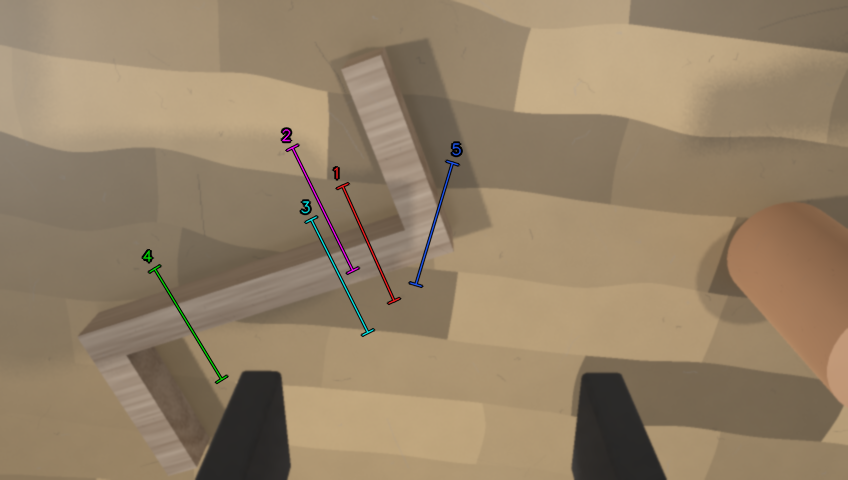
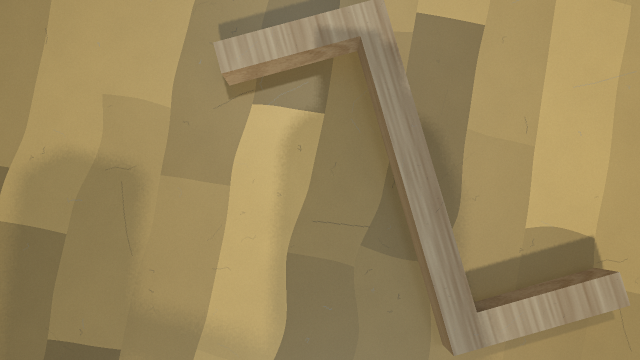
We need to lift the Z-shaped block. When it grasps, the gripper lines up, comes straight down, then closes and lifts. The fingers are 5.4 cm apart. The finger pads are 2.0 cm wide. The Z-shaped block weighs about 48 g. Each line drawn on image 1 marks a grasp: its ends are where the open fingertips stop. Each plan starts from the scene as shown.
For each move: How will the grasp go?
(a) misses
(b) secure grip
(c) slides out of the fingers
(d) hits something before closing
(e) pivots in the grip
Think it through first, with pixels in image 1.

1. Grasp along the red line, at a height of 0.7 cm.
Open fingertips: (342, 186) and (394, 300)
Way in: clear.
The fingers overlap it by 1.3 cm from their tips.
Width at the pads: 1.4 cm
Once gripped, the pads press on it head-on.
Weight: about 48 g
Center of mass: (264, 284), 4.6 cm horizontally from the middle of where it's gripped
The pads can hold that.
Answer: b

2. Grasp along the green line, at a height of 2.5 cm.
Open fingertips: (154, 268) and (221, 379)
Way in: clear.
Between the pads: nothing. They close 0.6 cm short of it.
Answer: a
